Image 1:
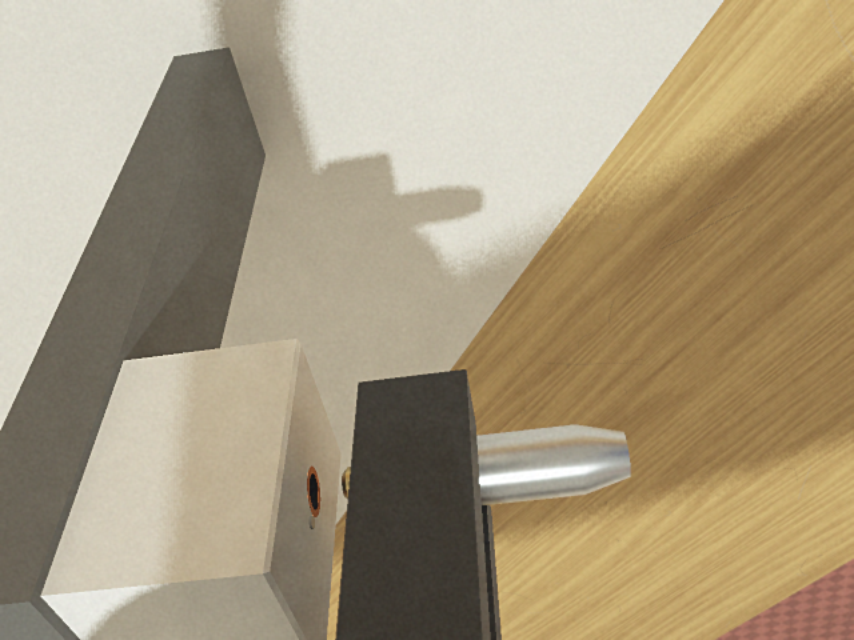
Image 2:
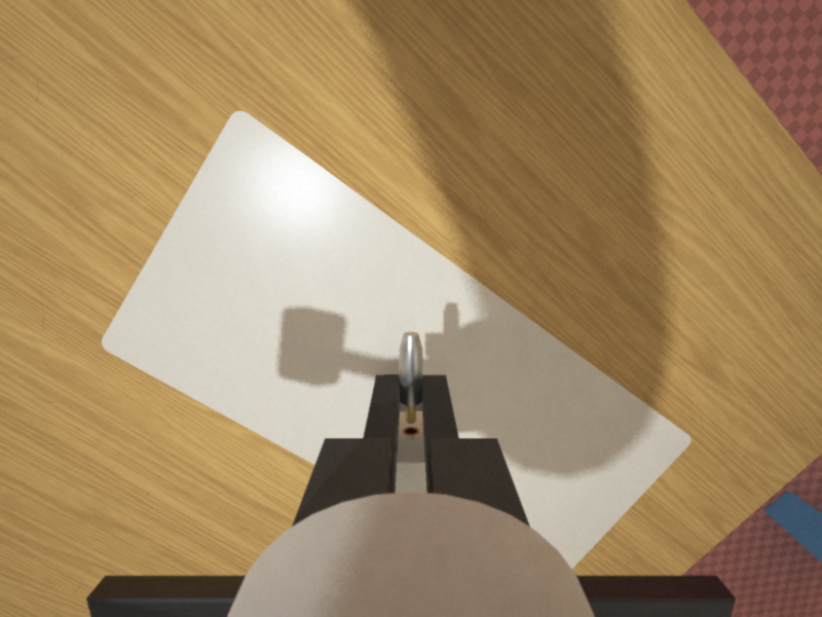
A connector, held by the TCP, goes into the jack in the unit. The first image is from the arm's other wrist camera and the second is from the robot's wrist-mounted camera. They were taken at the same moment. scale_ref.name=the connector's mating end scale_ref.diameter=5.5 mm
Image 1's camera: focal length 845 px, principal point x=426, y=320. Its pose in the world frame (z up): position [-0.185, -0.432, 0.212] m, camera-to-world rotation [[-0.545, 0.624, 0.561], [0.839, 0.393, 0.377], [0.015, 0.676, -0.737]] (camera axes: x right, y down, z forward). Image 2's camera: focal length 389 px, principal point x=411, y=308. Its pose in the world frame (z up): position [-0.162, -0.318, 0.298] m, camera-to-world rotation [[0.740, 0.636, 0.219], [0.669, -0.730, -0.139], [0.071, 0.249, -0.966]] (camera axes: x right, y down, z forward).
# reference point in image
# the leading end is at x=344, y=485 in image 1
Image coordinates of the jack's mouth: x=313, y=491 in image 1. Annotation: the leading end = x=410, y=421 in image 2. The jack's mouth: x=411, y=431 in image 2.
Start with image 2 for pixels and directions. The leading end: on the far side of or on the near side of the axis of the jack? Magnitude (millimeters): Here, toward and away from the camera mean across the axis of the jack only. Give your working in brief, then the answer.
Image 2: leading end at x=410, y=421, jack at x=411, y=431
Image 1: leading end at x=344, y=485, jack at x=313, y=491
Let g be the gap along the axis, d the offset away from image 2's camera, and s the offset to the right in image 2
s ≈ 0.0 mm
In image 2 it looks 4.4 mm out along the axis: 0.85 g + 0.53 d = 4.4
In image 1 it looks -0.5 mm across the axis (down is positive): -0.75 d + 0.66 s = -0.5
Solving: g = 4.8 mm, d = 0.7 mm
=> 0.7 mm to the far side
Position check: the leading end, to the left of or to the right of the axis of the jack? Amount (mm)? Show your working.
Leading end at x=410, y=421, jack at x=411, y=431
Gap along the axis ≈ 4.9 mm
Pushed straight in, it lands at x=410, y=430
Its miss has a component of 0.1 px left
Scale that way ≈ 2.1 px/mm
Offset = 0.1 / 2.1 = 0.0 mm
=> 0.0 mm
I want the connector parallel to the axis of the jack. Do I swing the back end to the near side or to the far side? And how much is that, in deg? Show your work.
If it were straight, the connector would be seen about 59° from end-on
It's seen about 59° from end-on
Its back end leans 59 - 59 = 0°
=> 0°
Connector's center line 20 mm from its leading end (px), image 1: x=471, y=471
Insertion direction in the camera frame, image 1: [-0.99, 0.13, 0.10]
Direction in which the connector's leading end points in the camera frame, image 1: [-0.99, 0.13, 0.10]
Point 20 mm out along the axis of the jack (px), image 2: x=411, y=392
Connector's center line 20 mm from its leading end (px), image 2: x=410, y=382
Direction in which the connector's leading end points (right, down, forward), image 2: [0.00, 0.97, 0.25]
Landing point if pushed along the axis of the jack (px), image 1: x=314, y=488
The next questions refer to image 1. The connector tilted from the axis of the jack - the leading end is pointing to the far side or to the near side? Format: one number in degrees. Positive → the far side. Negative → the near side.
0
